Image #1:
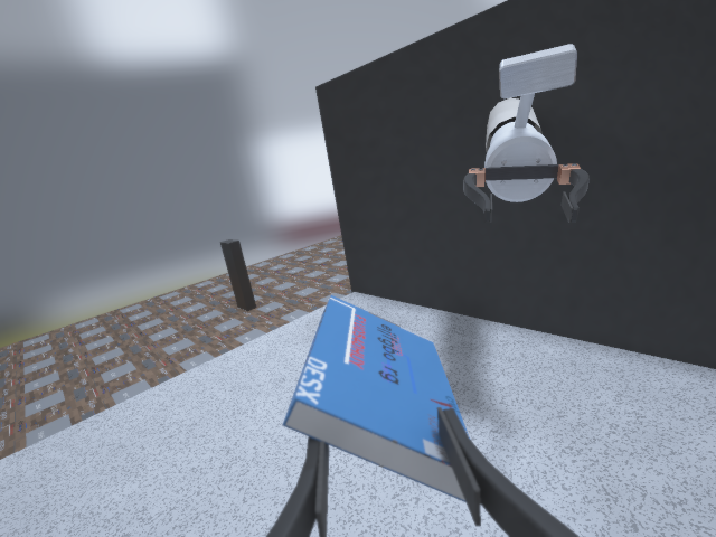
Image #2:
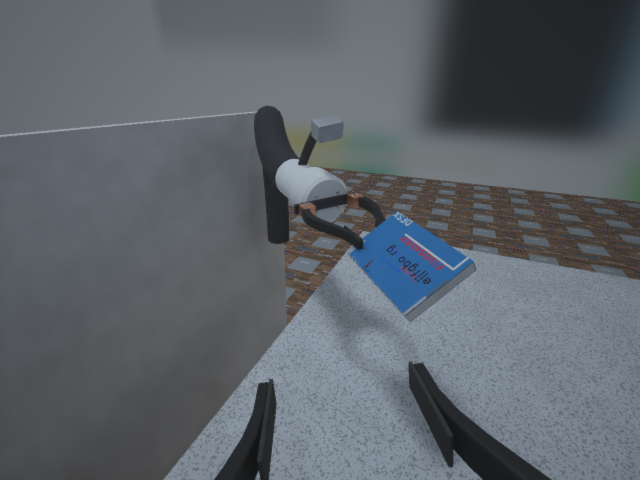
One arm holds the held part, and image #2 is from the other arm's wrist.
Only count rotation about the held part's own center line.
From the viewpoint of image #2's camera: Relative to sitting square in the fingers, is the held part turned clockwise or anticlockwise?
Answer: anticlockwise
